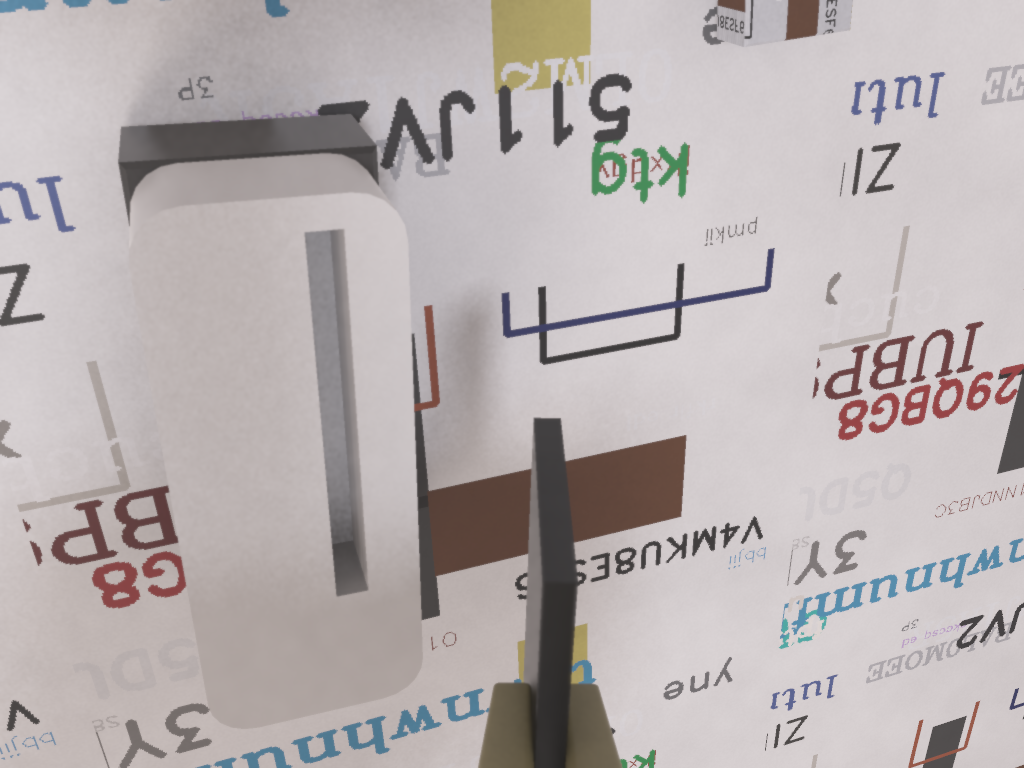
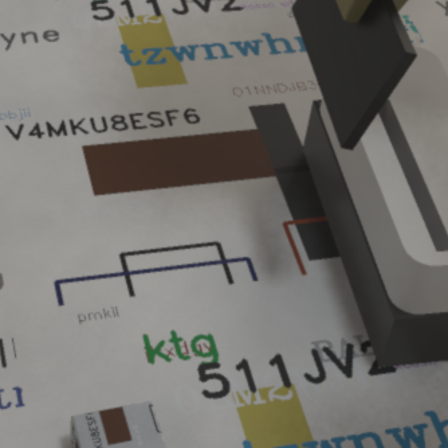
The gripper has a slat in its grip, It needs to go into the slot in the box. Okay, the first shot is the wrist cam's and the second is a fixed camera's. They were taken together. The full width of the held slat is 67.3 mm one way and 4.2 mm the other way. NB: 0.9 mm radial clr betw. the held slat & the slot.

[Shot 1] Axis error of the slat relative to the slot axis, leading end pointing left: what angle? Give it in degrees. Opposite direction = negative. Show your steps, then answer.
Leading end at [539, 593]
30 mm back along its center line: [545, 732]
If it were straight, that would be at [611, 726]
The difference has a component of 62.5 px left
At about 7.15 px/mm, that's 62.5 / 7.15 = 8.7 mm
Its back end leans asin(8.7 / 30) = 17° that way, so its leading end points right
Answer: -17

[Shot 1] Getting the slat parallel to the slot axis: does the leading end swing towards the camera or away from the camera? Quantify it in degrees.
towards, 7°

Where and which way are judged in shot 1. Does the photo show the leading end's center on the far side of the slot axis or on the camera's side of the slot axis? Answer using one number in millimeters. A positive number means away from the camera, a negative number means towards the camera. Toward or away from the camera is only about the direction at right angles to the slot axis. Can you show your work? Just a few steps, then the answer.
Shot 1: leading end at [539, 593], slot at [339, 430]
Shot 2: leading end at [319, 76], slot at [411, 171]
Let g be the gap along the axis, d the offset away from shot 1's camera, and s the offset to the right in shot 1
s ≈ 18.7 mm
In shot 1 it looks 36.6 mm out along the axis: 0.52 g + 0.85 d - 0.09 s = 36.6
In shot 2 it looks 20.9 mm out along the axis: 0.74 g + 0.45 d - 0.5 s = 20.9
Solving: g = 21.5 mm, d = 31.9 mm
Answer: 31.9

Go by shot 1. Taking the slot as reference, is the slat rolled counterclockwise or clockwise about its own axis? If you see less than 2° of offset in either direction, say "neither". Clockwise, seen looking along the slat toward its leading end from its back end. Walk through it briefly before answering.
Across its leading end, its midline runs from [526, 592] to [551, 593]
Matched to the slot, that would run from [526, 593] to [551, 593]
So it's rolled about 1° clockwise
Answer: neither

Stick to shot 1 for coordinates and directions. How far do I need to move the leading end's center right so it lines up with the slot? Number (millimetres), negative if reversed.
-18.7

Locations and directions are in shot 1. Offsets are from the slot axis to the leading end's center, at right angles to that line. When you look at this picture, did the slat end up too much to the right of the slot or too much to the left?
right
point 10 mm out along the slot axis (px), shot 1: [350, 461]
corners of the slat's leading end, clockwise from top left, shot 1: [533, 416], [560, 417], [543, 738], [521, 738]
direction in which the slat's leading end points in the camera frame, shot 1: [-0.01, -0.46, 0.89]
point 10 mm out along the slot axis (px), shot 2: [418, 148]
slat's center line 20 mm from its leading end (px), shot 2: [349, 28]
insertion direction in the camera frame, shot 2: [-0.09, 0.71, 0.70]
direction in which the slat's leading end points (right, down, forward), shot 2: [-0.40, 0.68, 0.61]
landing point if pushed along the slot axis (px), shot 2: [309, 124]
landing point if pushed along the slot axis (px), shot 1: [500, 521]

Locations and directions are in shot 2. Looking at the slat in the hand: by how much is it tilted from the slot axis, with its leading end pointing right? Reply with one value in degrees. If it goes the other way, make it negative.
-17

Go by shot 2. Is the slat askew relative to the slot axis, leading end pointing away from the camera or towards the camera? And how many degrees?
towards, 7°

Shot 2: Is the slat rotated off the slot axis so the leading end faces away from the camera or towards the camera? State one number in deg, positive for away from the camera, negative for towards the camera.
-7
